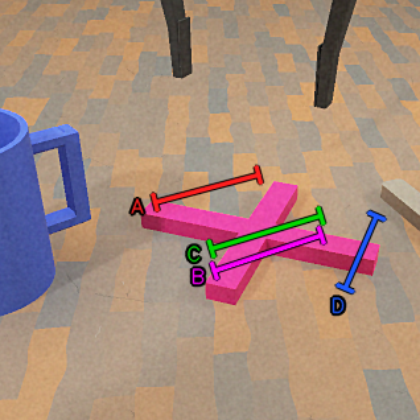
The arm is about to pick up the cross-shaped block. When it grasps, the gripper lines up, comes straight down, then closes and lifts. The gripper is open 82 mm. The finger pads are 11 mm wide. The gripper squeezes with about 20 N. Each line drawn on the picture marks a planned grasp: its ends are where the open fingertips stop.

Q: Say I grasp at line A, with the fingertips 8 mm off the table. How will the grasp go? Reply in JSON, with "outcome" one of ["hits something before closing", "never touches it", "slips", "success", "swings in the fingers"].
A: {"outcome": "hits something before closing"}
